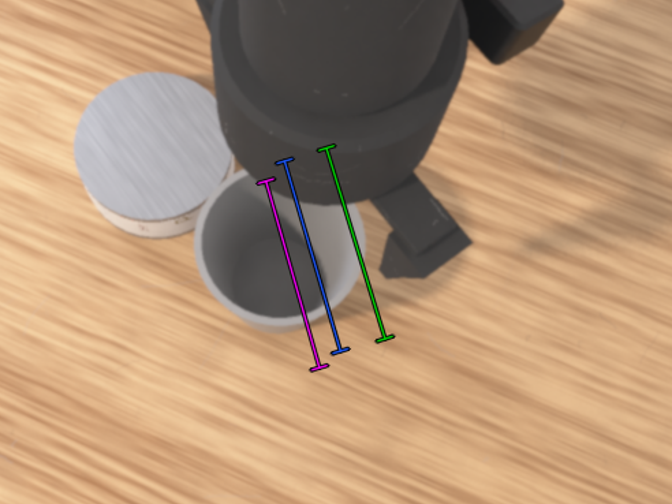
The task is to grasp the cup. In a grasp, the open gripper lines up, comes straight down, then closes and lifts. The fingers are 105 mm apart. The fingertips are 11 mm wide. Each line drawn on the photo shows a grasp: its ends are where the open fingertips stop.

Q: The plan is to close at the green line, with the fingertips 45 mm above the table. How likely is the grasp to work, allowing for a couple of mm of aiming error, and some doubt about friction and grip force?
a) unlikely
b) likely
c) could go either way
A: a
